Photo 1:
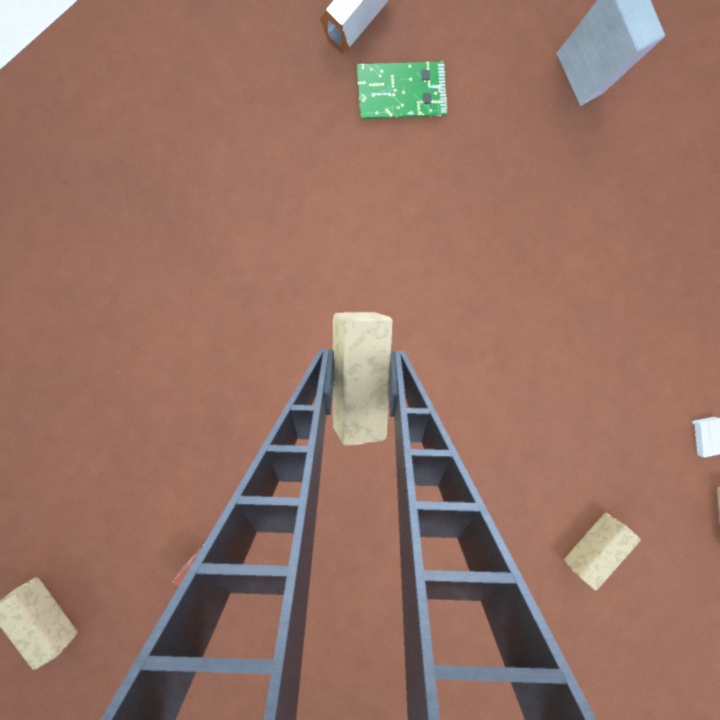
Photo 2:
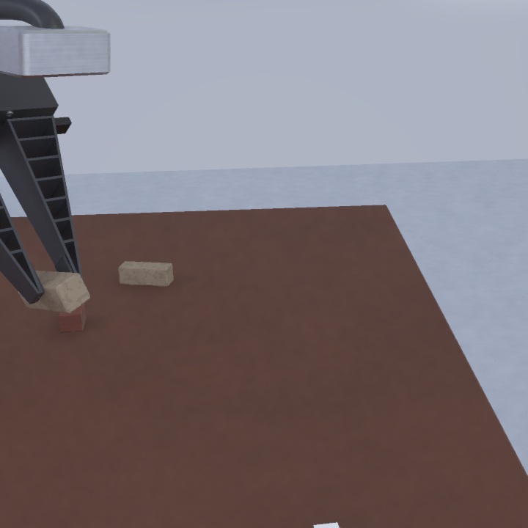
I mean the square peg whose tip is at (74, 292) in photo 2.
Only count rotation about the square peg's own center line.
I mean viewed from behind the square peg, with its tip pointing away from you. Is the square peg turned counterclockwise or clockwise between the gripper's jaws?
Clockwise
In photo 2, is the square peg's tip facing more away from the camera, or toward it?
Toward
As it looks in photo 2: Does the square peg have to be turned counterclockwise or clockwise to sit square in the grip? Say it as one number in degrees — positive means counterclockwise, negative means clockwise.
-19.8
